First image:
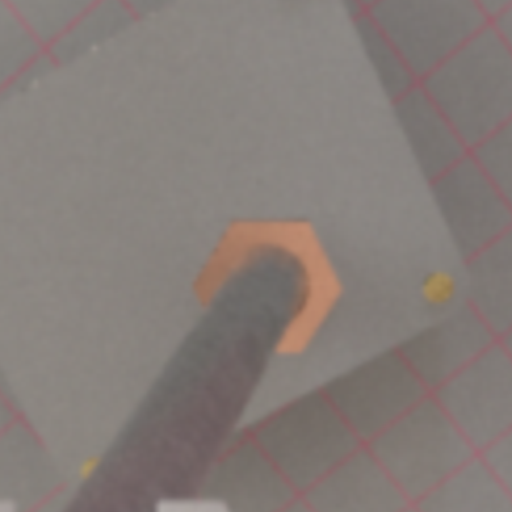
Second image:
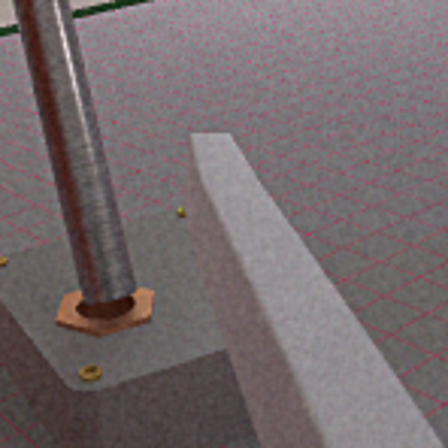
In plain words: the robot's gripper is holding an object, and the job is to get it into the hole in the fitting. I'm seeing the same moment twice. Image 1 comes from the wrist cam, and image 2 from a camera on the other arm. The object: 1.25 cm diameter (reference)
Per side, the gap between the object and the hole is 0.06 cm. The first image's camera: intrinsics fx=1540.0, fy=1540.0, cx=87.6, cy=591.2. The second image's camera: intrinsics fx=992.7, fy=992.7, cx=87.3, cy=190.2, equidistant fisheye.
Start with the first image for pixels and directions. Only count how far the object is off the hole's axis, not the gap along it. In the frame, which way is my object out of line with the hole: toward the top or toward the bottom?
top

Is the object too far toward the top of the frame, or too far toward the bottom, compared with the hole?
Too far toward the top

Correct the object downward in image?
Yes

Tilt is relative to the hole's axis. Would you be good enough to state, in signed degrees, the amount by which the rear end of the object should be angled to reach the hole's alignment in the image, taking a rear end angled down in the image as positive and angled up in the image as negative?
-8.9°

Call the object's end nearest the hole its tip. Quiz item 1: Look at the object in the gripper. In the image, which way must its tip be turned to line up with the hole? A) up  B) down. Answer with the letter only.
B

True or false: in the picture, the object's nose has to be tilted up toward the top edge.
False

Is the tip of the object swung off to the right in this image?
Yes.

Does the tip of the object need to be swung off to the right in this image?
No.

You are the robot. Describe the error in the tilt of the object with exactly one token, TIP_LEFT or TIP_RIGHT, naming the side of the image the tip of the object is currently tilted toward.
TIP_RIGHT
